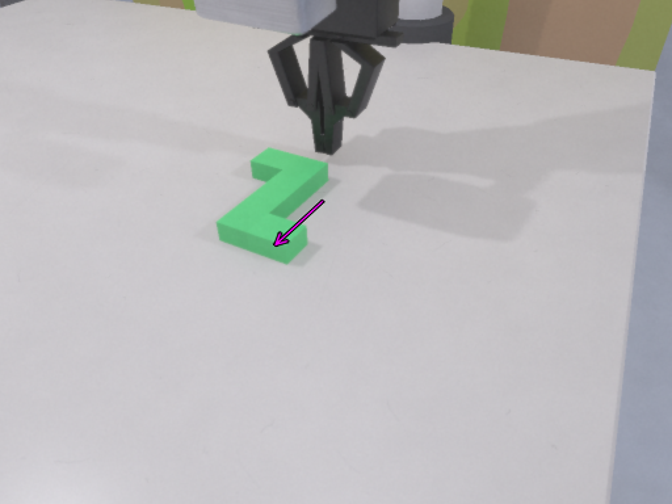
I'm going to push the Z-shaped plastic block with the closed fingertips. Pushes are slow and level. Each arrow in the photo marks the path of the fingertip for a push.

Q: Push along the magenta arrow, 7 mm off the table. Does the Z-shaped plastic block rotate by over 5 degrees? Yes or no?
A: Yes
